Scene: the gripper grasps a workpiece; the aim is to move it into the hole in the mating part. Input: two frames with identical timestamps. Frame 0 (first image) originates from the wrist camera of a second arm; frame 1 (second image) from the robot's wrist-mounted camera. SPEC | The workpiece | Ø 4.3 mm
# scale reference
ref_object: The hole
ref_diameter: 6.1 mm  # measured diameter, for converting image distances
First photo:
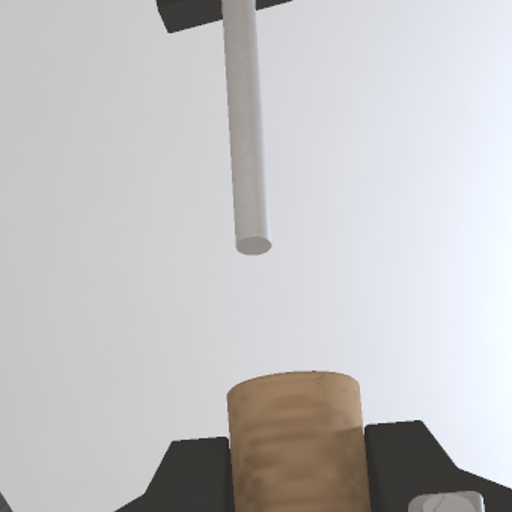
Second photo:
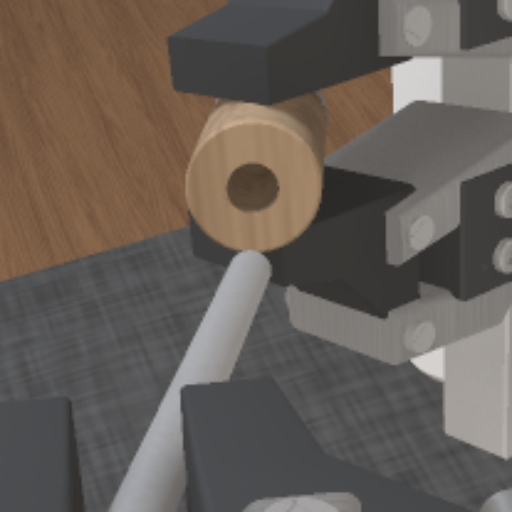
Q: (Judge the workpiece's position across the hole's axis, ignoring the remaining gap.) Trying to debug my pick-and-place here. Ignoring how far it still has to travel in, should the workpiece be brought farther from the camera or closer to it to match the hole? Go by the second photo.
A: Closer

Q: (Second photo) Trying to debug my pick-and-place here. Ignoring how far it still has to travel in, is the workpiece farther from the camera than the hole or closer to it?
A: Farther

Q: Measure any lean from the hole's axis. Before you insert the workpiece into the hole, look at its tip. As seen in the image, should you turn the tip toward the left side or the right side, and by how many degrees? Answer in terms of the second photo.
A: The left side, 5 degrees

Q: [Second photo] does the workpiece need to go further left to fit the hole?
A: yes
